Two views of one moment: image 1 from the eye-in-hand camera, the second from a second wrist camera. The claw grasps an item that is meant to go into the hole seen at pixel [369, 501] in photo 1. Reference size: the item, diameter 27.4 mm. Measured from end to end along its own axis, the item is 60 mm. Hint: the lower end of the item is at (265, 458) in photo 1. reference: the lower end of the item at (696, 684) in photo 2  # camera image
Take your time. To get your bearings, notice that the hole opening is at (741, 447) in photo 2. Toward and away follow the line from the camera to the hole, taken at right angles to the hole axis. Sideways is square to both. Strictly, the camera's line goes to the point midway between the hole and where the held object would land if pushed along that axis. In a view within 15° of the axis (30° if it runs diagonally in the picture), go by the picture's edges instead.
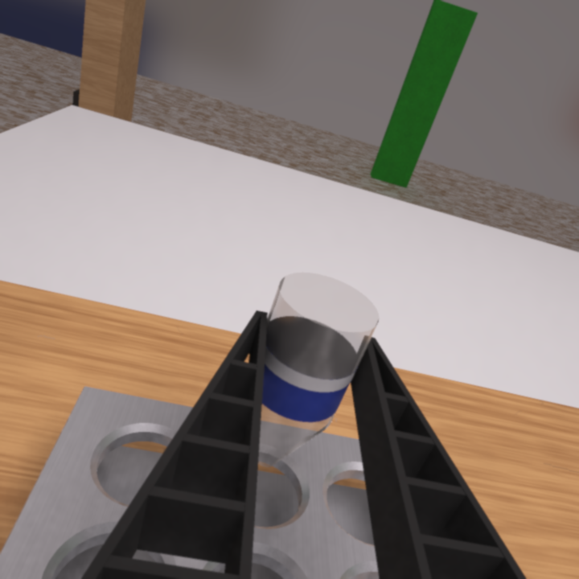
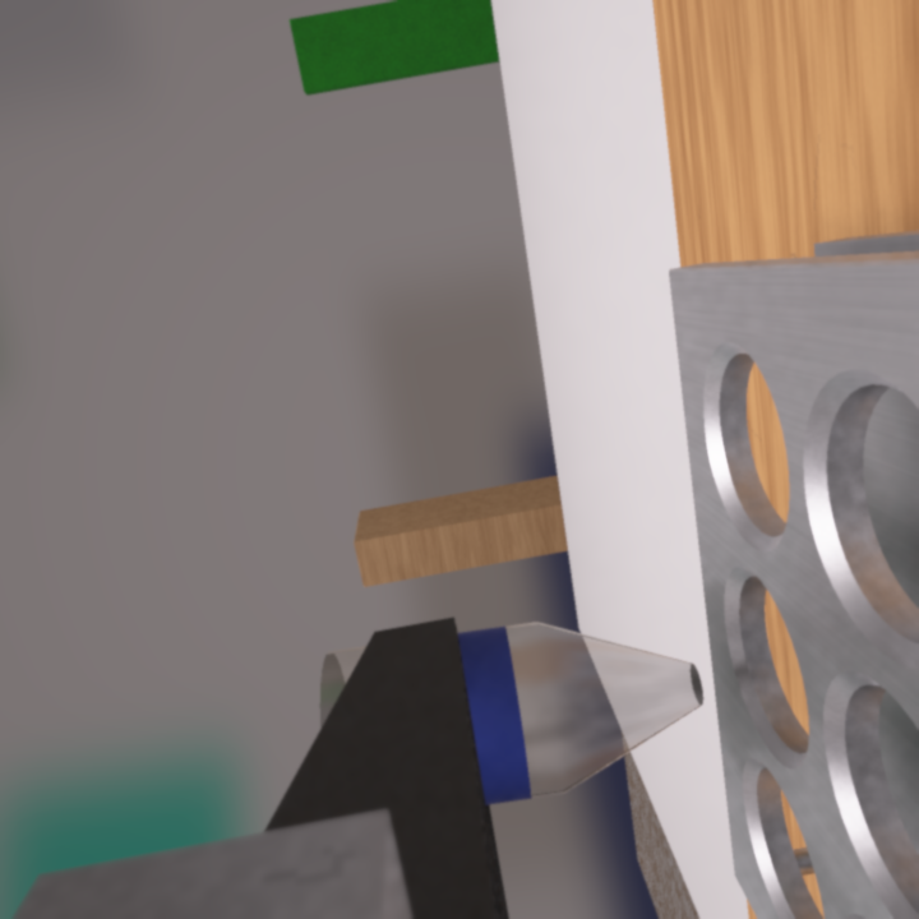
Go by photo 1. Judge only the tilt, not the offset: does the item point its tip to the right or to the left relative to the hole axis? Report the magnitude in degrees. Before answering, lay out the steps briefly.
Tip at (265, 458)
50 mm back along its center line: (316, 330)
If it were straight, that would be at (311, 331)
The difference has a component of 4.4 px to the right
At about 3.72 px/mm, that's 4.4 / 3.72 = 1.2 mm
Its tail end leans asin(1.2 / 50) = 1° that way, so its tip points to the left
=> left, 1 degree
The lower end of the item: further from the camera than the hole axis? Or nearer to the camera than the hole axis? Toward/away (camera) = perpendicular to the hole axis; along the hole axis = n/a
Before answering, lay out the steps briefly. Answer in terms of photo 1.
Photo 1: tip at (265, 458), hole at (369, 501)
Photo 2: tip at (696, 684), hole at (741, 447)
Let g be the gap along the axis, d the offset away from photo 1's camera, and s the offset to the right in photo 1
s ≈ -35.8 mm
In photo 1 it looks -6.5 mm out along the axis: 0.7 g + 0.71 d + 0.1 s = -6.5
In photo 2 it looks 14.0 mm out along the axis: 0.94 g + 0.26 d - 0.21 s = 14.0
Solving: g = 11.0 mm, d = -15.0 mm
=> nearer
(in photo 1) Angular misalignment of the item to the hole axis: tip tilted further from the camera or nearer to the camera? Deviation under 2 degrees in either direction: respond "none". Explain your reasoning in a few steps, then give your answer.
If it were straight, the item would be seen about 43° from end-on
It's seen about 44° from end-on
Its tail end leans 44 - 43 = 1° further from the camera, so its tip points nearer to the camera
=> none
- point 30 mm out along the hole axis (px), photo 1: (403, 439)
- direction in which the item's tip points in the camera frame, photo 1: [-0.30, 0.84, 0.46]
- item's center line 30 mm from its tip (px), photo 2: (517, 709)
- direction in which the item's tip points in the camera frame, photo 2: [0.99, -0.14, 0.00]
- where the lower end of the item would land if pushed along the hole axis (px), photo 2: (762, 672)
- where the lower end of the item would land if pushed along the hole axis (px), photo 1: (256, 481)
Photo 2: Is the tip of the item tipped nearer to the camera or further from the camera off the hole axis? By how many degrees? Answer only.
0 degrees
